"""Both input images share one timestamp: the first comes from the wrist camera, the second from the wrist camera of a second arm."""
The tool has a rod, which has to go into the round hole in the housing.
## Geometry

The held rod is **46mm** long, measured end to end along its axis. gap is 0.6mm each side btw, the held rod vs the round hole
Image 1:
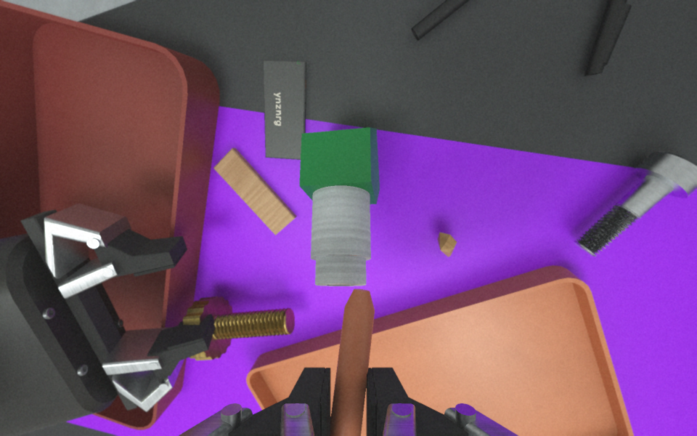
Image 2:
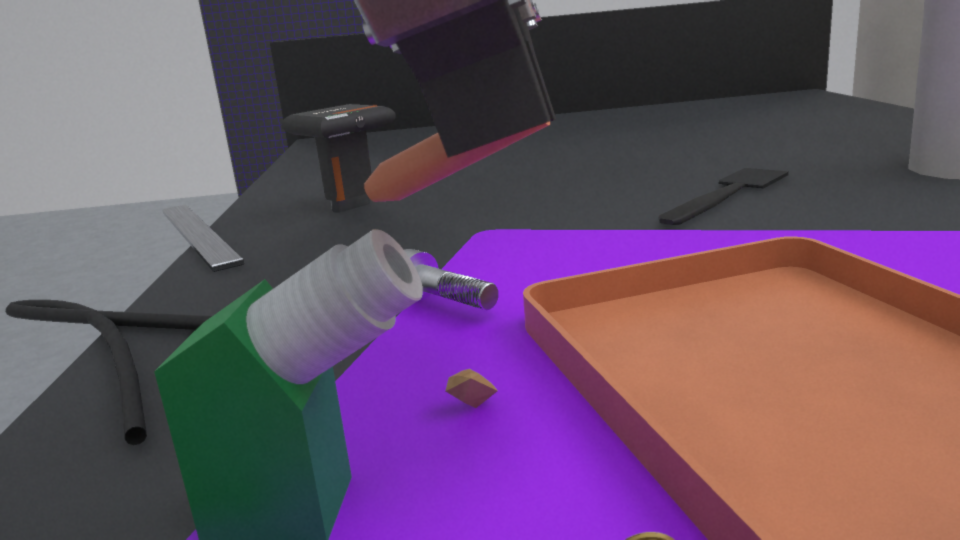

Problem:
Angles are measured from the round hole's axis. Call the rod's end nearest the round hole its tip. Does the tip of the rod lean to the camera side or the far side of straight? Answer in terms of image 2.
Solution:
It leans to the far side, by 7°.

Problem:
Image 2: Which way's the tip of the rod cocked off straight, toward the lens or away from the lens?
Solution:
Away

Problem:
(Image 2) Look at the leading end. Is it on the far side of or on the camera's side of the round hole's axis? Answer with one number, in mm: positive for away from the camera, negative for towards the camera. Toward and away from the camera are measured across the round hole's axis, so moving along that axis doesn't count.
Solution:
7.9

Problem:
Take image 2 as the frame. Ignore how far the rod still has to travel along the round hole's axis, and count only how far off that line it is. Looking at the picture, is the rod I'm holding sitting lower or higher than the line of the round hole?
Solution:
higher

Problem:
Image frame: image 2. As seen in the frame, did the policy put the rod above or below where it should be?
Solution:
Above

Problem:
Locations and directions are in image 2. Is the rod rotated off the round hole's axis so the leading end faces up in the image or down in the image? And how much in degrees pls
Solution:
8° up

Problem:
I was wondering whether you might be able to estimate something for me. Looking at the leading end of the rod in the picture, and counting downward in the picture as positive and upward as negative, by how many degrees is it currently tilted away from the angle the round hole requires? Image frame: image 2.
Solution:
-8°
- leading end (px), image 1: (361, 290)
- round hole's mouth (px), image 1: (340, 285)
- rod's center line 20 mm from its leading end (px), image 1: (354, 353)
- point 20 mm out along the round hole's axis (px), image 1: (340, 340)
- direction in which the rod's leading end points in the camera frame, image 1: [0.13, -0.98, 0.12]
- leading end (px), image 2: (371, 191)
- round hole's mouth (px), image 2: (398, 263)
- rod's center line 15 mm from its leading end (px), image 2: (422, 165)
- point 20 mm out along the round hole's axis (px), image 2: (466, 217)
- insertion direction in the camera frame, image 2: [-0.81, 0.53, 0.25]
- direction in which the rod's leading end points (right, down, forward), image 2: [-0.86, 0.38, 0.35]
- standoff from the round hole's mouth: 2.3 mm
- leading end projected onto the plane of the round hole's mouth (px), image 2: (363, 196)
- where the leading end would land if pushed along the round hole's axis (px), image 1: (361, 283)

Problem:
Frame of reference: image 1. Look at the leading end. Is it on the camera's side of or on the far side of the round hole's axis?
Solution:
camera's side

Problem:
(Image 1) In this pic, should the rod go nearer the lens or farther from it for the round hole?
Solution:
Farther
